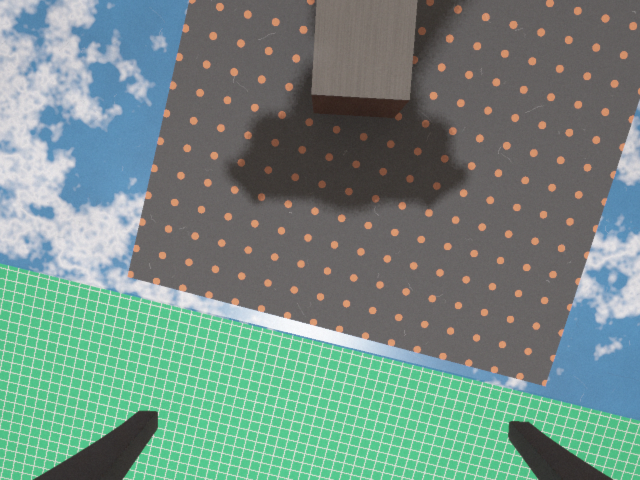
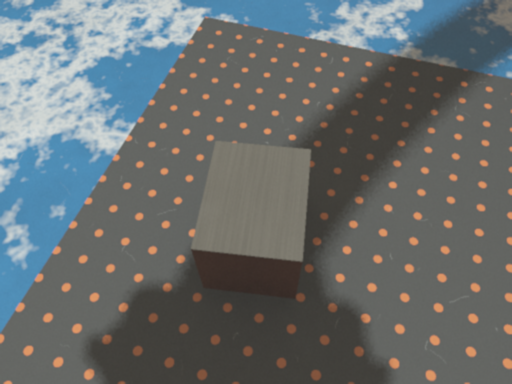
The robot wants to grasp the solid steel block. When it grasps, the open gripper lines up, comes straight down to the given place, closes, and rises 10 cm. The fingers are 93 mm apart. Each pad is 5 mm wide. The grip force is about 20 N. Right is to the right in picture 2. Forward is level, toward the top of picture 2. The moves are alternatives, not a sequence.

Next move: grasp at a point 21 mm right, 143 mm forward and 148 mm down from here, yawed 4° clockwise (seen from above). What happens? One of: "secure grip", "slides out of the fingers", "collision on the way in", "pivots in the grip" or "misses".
secure grip

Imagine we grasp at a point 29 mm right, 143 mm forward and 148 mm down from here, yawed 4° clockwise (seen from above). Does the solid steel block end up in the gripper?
Yes

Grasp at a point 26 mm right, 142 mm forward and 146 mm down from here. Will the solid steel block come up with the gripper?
Yes.

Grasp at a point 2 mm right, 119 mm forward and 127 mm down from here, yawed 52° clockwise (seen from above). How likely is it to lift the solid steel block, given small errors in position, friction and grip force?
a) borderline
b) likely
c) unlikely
c

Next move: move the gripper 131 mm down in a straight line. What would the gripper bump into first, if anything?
Nothing

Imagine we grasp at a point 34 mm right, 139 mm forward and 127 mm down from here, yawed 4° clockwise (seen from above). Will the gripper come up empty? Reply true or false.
false

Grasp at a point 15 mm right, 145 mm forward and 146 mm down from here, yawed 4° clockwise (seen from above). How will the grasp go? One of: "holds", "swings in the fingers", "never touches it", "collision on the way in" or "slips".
holds

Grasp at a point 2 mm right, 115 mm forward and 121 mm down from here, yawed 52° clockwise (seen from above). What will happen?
It slips out as the fingers close.

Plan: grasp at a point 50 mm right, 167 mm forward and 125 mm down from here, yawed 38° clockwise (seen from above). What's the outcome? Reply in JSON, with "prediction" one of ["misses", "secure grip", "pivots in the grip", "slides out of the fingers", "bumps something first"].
{"prediction": "slides out of the fingers"}

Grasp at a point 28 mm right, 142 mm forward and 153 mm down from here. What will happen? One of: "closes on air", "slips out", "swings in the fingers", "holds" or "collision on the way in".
holds
